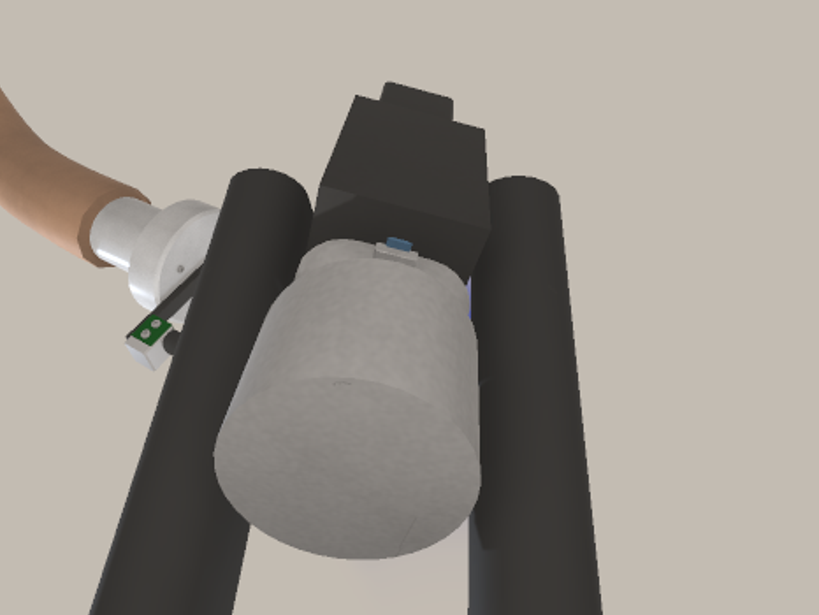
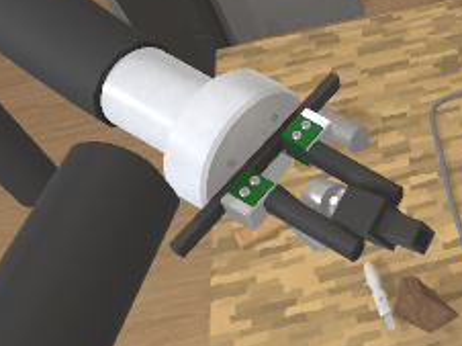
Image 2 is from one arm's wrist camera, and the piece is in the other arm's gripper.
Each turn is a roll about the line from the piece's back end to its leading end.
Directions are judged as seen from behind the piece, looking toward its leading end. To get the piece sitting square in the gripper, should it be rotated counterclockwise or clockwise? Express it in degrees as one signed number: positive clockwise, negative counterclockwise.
-15
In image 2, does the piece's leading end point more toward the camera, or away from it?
toward
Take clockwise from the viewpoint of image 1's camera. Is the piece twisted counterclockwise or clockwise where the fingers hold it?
clockwise
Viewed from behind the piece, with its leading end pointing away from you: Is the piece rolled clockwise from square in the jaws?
yes
